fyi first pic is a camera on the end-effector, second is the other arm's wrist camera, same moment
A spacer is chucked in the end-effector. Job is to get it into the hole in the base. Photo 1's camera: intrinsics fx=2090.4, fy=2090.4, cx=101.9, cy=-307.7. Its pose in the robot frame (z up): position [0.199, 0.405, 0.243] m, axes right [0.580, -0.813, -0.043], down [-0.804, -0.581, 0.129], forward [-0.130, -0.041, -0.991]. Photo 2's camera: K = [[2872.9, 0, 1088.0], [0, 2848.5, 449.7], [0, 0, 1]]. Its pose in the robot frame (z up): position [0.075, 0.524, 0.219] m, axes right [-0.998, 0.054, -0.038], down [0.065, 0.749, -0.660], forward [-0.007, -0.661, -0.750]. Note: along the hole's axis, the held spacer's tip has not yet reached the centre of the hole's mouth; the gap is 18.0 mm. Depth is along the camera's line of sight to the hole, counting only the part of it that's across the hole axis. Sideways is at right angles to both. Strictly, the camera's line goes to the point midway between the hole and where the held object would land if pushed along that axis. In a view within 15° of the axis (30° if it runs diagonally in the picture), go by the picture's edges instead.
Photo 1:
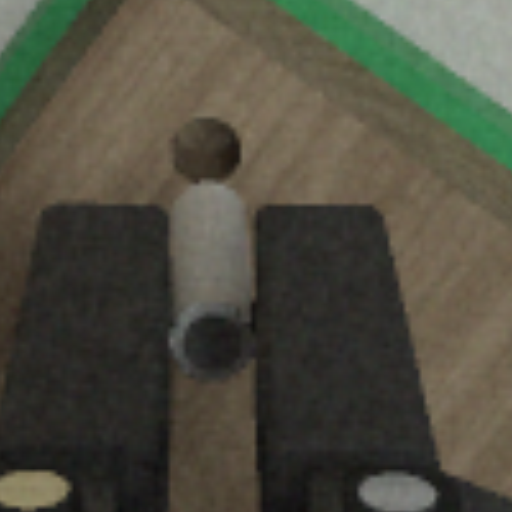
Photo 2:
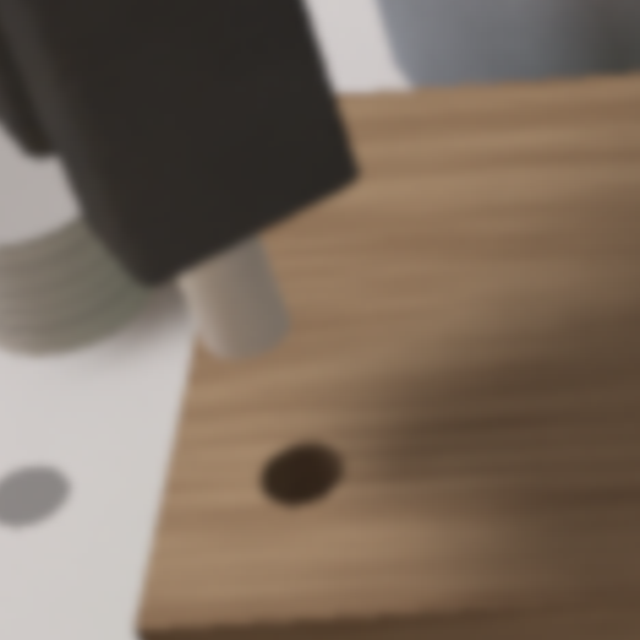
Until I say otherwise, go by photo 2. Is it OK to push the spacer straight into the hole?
Yes. It's lined up and straight, so slide it straight in.
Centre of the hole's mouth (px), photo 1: [206, 151]
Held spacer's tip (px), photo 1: [208, 217]
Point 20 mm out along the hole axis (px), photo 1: [207, 226]
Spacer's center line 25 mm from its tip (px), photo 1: [212, 333]
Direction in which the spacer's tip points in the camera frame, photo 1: [0.04, -0.13, 0.99]
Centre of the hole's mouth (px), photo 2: [302, 473]
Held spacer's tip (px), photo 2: [246, 328]
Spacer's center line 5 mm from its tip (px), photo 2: [230, 284]
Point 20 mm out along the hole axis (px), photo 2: [241, 311]
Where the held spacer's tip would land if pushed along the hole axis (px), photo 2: [301, 473]
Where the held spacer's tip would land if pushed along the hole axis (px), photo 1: [206, 151]
